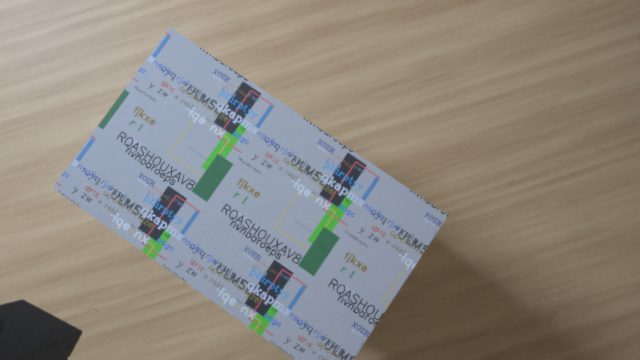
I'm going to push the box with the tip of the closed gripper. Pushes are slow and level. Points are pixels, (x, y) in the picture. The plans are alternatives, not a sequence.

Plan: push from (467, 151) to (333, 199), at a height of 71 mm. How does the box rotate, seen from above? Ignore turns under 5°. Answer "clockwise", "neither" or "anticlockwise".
clockwise

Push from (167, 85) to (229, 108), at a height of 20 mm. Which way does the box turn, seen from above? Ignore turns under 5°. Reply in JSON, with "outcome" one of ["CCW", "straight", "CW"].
{"outcome": "CW"}

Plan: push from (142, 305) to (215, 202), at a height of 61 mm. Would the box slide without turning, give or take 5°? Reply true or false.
false

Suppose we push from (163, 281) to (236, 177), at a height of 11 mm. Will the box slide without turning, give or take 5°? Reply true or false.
false

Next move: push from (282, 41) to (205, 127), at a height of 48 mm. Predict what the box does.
It slides, and turns counterclockwise by about 30° (seen from above).

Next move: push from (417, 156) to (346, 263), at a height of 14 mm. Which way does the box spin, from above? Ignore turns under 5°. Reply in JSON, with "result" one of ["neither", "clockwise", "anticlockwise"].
{"result": "clockwise"}
